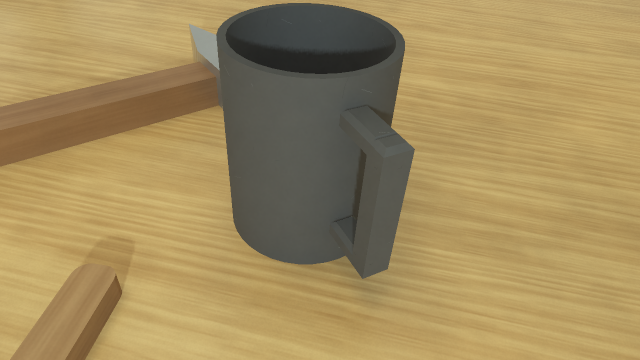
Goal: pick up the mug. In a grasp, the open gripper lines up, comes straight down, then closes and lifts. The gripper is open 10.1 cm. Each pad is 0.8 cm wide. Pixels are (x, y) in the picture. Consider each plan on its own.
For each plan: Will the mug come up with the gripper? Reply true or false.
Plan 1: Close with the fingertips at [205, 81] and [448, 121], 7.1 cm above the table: true
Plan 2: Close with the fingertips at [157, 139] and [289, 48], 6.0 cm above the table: false
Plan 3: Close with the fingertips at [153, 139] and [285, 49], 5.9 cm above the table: false
